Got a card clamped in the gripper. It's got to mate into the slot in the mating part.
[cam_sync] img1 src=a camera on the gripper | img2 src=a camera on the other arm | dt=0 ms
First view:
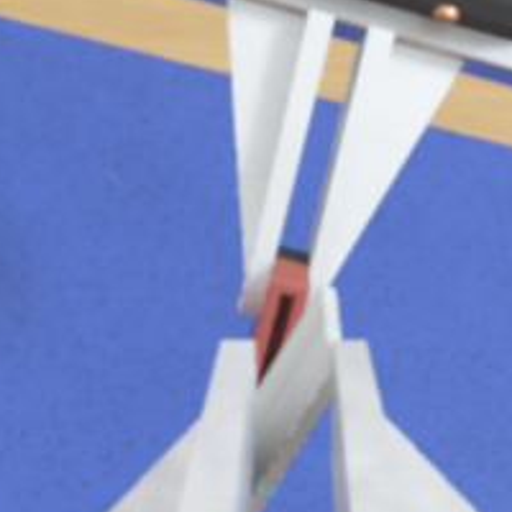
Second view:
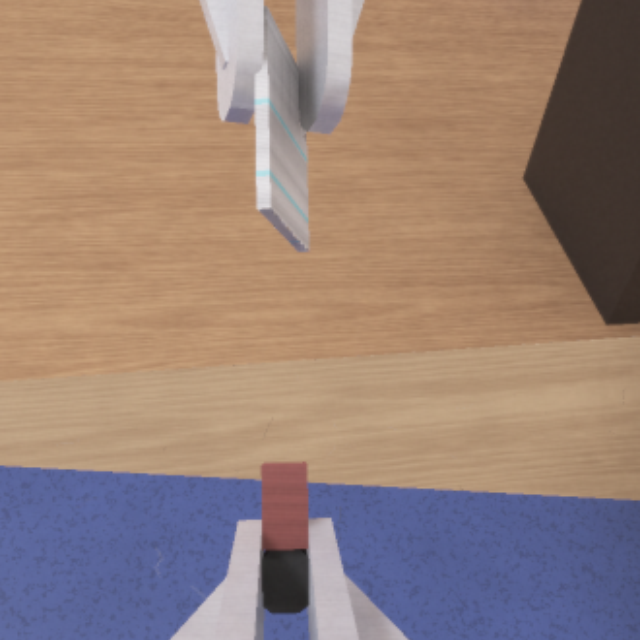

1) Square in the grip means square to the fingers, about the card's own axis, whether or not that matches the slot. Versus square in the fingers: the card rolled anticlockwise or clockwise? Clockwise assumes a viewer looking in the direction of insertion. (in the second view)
Clockwise

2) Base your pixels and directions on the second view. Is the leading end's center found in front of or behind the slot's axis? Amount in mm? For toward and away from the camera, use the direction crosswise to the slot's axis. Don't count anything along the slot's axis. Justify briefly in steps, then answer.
The second view: leading end at [285, 232], slot at [284, 463]
The first view: leading end at [288, 351], slot at [271, 356]
Let g be the gap along the axis, d the offset away from the second view's camera, and s the offset to the right in the second view
s ≈ 0.6 mm
In the second view it looks 37.6 mm out along the axis: 1.0 g - 0.02 d = 37.6
In the first view it looks -0.7 mm out along the axis: 0.39 g + 0.91 d - 0.17 s = -0.7
Solving: g = 37.3 mm, d = -16.6 mm
Final answer: In front, 16.6 mm

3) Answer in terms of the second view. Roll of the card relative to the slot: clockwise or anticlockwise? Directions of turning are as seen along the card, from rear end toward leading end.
Clockwise

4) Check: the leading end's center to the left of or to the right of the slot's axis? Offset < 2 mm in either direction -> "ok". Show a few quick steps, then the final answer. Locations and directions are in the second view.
Leading end at [285, 232], slot at [284, 463]
Gap along the axis ≈ 37.3 mm
Pushed straight in, it lands at [288, 462]
Its miss has a component of 3.7 px to the right
Scale that way ≈ 5.97 px/mm
Offset = 3.7 / 5.97 = 0.6 mm
Final answer: ok
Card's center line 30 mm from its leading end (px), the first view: [286, 446]
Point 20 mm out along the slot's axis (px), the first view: [268, 402]
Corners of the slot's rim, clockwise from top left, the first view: [280, 294], [295, 297], [262, 416], [248, 413]
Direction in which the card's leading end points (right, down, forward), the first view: [-0.10, -0.26, 0.96]
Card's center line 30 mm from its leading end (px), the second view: [281, 57]
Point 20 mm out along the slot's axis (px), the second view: [283, 353]
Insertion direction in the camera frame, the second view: [0.02, 0.99, -0.10]
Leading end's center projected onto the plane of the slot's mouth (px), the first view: [290, 273]

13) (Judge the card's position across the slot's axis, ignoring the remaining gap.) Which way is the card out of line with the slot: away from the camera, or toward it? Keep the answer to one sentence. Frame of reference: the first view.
It is out of line toward the camera.

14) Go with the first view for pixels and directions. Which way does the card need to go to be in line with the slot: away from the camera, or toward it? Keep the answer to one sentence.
It needs to go away from the camera.
